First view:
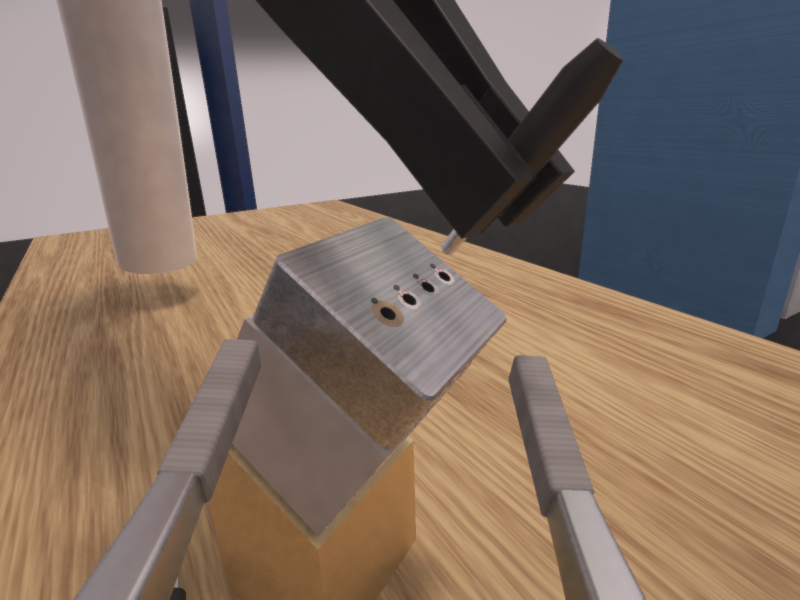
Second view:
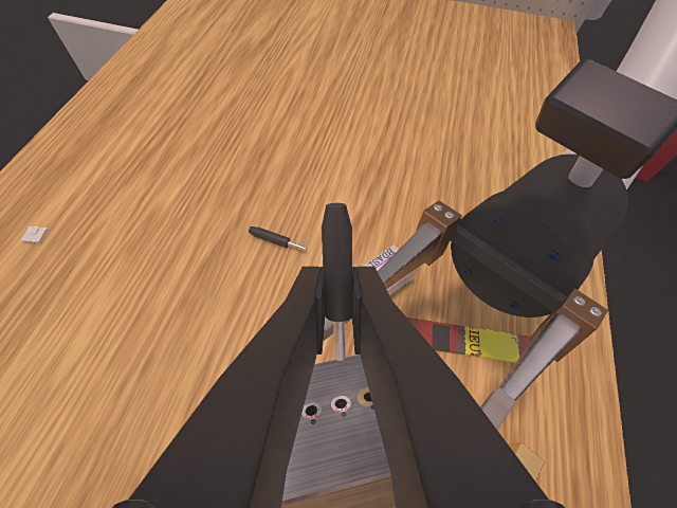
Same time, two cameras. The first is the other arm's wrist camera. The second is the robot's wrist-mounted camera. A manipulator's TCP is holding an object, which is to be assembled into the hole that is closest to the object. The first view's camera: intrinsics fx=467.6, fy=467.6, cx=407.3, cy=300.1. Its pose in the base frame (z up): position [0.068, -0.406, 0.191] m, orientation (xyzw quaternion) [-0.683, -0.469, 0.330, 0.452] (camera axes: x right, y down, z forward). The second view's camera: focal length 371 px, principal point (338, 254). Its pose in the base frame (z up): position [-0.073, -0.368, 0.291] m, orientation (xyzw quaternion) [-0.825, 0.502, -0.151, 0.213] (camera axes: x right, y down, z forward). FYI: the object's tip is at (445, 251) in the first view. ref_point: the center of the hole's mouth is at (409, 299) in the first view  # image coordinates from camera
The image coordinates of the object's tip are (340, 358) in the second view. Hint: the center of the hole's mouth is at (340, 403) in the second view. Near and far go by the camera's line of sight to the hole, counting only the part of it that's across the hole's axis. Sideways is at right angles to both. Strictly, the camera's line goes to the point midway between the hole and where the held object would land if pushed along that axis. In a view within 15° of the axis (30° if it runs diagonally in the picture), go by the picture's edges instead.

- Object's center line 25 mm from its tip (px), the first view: (504, 178)
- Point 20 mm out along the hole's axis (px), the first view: (443, 248)
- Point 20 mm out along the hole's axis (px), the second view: (335, 364)
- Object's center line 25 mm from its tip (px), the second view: (338, 296)
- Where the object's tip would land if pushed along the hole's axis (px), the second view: (345, 399)
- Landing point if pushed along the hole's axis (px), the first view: (409, 305)
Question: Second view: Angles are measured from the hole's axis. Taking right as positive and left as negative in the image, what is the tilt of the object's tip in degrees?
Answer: -4°
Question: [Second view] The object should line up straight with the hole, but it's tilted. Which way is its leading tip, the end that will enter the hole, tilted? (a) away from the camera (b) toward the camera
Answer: b
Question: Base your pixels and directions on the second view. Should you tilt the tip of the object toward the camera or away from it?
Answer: away
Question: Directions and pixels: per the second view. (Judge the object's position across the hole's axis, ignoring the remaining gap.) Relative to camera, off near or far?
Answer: Far
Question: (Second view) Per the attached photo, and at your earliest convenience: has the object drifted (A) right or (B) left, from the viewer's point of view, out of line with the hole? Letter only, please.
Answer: A
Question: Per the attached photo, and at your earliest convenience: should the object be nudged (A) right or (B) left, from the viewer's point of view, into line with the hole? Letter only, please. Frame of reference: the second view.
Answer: B
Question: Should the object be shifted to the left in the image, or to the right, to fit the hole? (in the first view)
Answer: It should be shifted to the left.
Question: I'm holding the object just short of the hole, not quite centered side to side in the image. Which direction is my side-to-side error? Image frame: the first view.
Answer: Rightward.
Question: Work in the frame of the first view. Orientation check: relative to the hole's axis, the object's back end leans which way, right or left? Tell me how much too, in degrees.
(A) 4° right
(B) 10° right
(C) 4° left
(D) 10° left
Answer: A
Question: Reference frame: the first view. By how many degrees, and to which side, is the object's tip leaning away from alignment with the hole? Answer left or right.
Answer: 4 degrees, left
